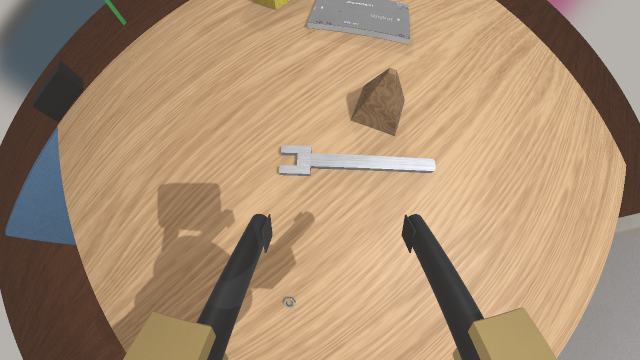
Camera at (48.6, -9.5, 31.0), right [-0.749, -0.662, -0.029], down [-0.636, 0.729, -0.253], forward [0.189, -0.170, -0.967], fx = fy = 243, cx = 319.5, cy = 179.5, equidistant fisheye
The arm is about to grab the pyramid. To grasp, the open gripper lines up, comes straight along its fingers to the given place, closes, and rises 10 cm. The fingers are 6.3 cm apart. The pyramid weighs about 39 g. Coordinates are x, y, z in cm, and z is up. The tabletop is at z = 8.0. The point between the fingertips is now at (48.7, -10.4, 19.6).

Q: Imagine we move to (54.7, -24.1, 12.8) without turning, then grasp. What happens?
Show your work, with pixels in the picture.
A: Open fingertips: (346, 74) and (410, 78)
Their height above the table: 4.8 cm
Way in: clear.
The fingers overlap it by 2.3 cm from their tips.
Width at the pads: 2.2 cm
Once gripped, the pads press on it about 25° from head-on.
Weight: about 39 g
Center of mass: (382, 100)
The pads can hold that.
Answer: It's held firmly, and lifts cleanly.
